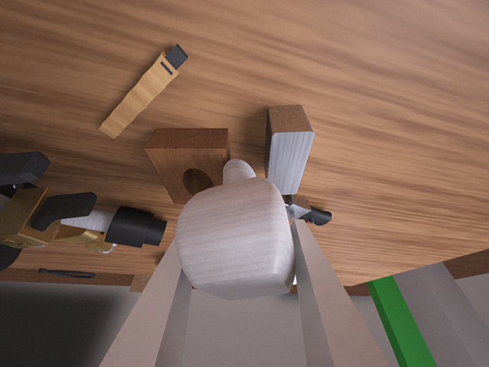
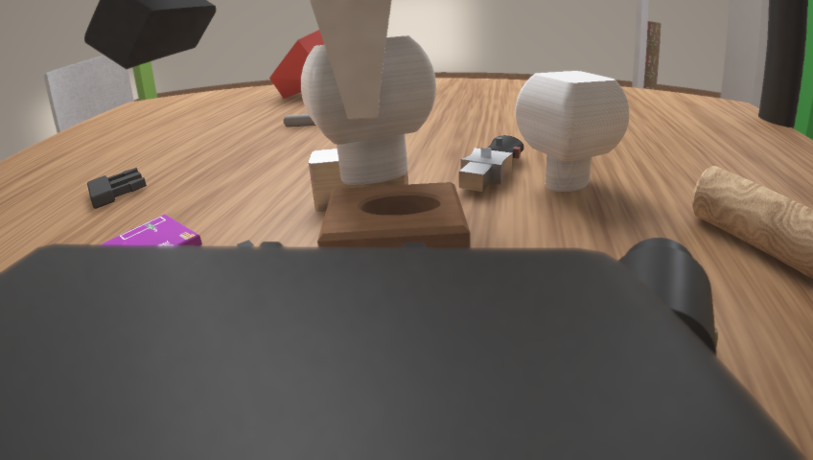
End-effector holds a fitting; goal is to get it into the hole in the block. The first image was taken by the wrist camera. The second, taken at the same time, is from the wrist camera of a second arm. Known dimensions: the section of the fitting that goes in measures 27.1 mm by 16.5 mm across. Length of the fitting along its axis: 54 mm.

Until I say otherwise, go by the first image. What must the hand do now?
Tilt the fitting's tail end 3° to the left and 3° further from the camera, pivoting on its tip. Turn it 17° clockwise, as seen from its tail end. Shift the fitting 22.5 mm to the left and 14.1 mm further from the camera. Then push it straight in.

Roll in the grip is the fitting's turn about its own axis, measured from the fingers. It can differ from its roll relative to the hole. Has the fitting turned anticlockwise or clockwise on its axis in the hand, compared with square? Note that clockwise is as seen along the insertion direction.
anticlockwise

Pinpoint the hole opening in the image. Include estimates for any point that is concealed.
(198, 186)

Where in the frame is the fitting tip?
(240, 176)

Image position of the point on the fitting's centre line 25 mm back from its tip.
(242, 216)

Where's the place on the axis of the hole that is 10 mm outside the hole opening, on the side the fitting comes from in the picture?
(195, 200)

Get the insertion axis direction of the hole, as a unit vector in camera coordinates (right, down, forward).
[0.00, -0.77, 0.64]

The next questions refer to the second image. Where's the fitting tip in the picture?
(375, 176)

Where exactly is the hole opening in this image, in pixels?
(400, 202)

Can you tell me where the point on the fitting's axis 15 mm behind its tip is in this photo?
(370, 139)

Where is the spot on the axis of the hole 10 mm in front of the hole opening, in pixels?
(398, 176)

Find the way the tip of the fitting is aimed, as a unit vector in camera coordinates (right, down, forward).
[0.09, 0.90, 0.43]

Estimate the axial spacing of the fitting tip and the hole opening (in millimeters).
0.7

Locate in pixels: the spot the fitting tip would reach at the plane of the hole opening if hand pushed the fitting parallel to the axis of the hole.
(375, 178)

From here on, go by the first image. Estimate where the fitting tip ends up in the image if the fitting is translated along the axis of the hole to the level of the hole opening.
(240, 175)
